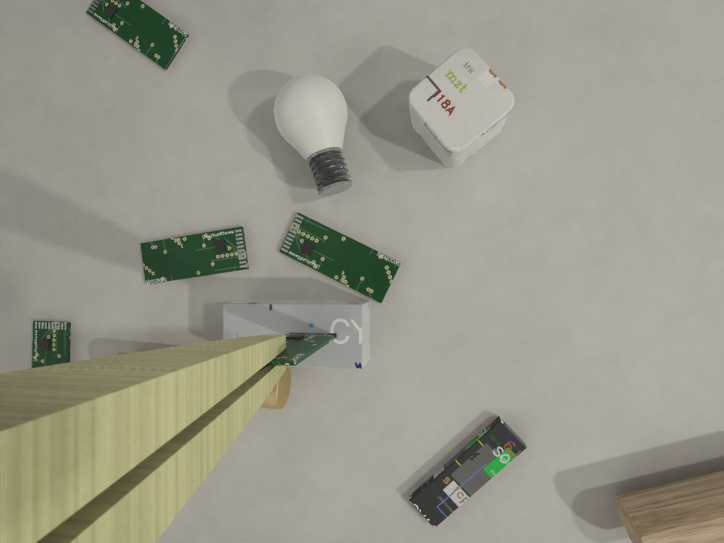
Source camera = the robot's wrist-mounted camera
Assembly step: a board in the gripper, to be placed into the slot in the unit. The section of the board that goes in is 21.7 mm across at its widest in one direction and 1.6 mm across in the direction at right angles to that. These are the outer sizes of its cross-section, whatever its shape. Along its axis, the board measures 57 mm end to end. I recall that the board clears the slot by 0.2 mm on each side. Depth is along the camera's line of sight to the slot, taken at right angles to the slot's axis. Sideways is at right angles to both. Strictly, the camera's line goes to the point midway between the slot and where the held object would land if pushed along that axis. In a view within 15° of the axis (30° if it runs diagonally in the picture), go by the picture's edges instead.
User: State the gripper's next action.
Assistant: It's lined up and straight, so guide it straight in.
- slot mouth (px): (311, 335)
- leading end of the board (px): (310, 336)
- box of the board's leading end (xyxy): [286, 333, 334, 338]
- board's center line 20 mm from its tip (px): (296, 343)
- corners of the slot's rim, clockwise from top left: (287, 332), (336, 333), (336, 338), (287, 336)
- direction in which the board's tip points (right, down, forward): [0.15, 0.00, 0.99]
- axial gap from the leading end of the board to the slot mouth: 0.2 cm
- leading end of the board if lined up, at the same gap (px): (310, 336)
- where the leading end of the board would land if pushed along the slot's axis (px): (311, 335)
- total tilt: 0.1°
